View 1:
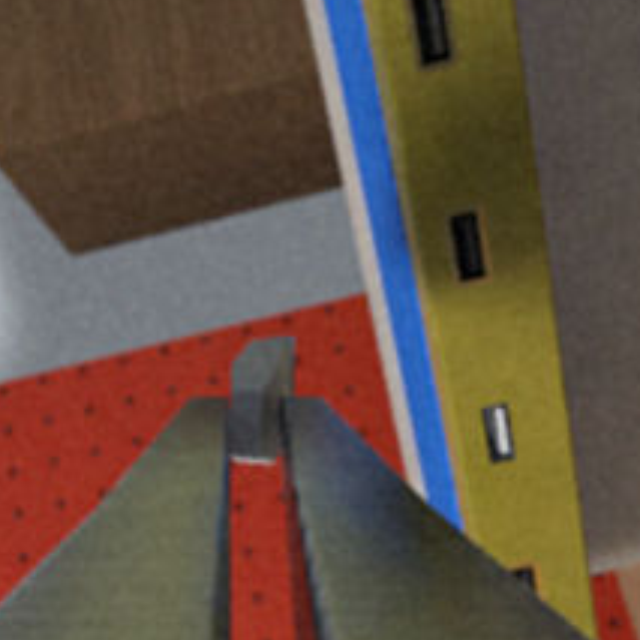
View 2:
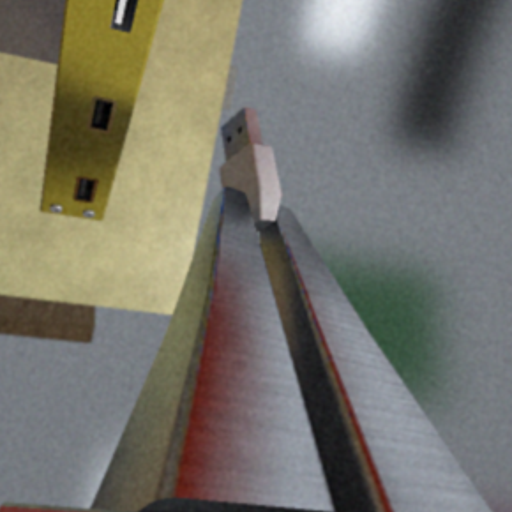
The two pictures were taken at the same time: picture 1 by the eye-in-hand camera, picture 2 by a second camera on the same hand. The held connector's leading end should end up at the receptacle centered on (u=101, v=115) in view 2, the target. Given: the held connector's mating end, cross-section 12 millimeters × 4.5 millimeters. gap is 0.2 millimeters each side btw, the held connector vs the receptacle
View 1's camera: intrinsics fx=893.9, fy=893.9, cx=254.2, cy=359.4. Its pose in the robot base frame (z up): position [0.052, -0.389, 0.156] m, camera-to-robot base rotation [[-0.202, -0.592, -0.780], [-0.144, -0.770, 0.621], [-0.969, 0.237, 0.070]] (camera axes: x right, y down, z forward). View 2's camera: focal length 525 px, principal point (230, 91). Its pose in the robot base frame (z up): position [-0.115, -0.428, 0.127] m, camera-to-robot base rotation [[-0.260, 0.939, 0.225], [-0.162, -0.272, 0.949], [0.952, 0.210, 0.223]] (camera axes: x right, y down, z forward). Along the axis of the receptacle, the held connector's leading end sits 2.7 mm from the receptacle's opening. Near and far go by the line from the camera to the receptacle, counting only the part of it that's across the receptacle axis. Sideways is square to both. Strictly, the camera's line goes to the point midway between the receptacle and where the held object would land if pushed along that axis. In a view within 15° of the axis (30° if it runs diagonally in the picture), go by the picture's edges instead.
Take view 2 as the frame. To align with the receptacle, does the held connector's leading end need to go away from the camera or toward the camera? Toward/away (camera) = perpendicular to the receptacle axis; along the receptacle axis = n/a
Away

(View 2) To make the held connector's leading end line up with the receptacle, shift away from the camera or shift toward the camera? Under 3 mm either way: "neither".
Away

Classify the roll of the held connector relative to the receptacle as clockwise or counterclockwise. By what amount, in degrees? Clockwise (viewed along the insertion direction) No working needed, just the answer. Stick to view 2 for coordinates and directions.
Clockwise, 14 degrees

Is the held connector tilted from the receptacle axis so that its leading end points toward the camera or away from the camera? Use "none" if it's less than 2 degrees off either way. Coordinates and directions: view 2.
Toward

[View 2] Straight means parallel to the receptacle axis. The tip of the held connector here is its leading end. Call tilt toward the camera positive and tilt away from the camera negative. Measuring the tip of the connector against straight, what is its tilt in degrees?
+12°

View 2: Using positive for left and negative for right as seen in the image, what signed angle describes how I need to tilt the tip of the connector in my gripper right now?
-9°

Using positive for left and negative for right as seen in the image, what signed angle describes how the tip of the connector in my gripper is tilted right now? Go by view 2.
9°

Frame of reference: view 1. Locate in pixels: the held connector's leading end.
(282, 368)

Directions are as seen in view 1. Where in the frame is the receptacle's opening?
(467, 247)

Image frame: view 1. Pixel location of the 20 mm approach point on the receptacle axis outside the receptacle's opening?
(499, 282)

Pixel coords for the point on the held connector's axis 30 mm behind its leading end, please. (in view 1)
(248, 421)

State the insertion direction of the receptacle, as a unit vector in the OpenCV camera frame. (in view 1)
[-0.03, -0.38, 0.92]

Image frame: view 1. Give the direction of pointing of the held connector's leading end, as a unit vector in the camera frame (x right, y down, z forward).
[0.20, -0.25, 0.95]

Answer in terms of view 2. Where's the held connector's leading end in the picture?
(238, 118)

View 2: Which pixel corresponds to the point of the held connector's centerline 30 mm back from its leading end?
(255, 222)

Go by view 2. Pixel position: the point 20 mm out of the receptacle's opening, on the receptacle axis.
(89, 172)

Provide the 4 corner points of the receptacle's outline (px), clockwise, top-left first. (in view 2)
(96, 98), (113, 102), (107, 130), (90, 127)

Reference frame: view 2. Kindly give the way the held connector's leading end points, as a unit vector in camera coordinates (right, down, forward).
[-0.14, -0.83, 0.53]

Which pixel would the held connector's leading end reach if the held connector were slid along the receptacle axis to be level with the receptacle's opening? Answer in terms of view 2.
(238, 111)

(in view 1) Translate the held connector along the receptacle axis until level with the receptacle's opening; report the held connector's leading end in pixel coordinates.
(281, 362)

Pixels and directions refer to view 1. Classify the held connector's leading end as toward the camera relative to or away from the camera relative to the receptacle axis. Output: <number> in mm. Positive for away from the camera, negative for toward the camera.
5

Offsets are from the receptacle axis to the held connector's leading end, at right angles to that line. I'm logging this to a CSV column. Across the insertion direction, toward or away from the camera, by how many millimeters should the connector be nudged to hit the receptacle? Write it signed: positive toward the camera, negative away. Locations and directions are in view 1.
5
